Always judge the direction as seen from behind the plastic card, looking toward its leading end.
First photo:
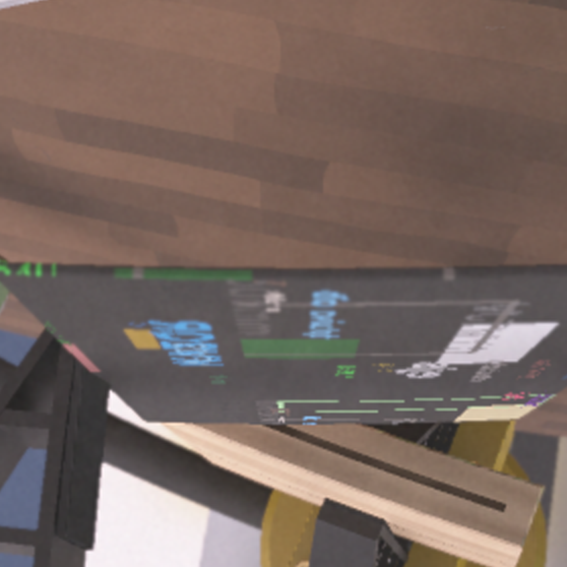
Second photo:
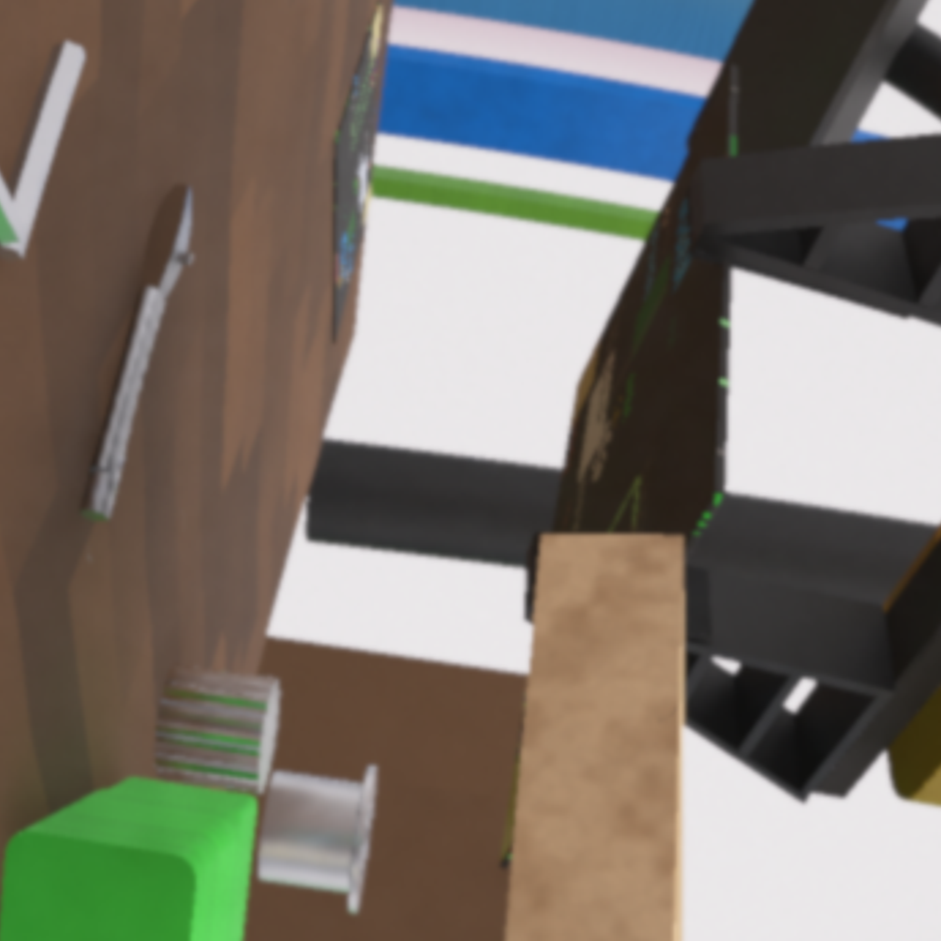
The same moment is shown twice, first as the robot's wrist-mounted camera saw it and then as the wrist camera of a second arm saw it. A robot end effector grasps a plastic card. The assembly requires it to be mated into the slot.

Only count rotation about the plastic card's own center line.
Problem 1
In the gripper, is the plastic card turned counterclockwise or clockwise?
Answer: counterclockwise

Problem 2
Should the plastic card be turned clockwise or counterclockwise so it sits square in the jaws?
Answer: clockwise
